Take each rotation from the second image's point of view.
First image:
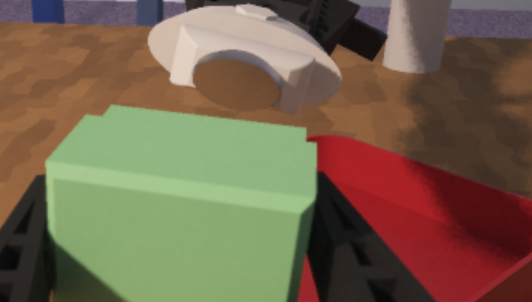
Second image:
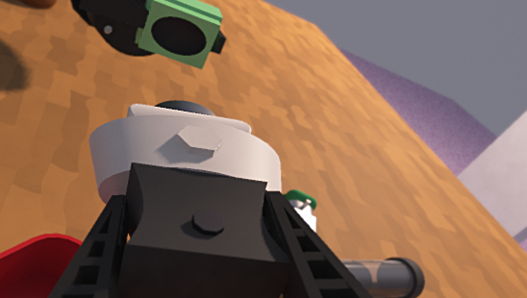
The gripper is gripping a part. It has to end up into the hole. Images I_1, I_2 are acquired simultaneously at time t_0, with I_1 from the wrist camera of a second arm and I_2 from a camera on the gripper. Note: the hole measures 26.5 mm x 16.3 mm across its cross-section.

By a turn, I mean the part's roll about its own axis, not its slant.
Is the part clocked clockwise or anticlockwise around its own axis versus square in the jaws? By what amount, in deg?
clockwise, 13°
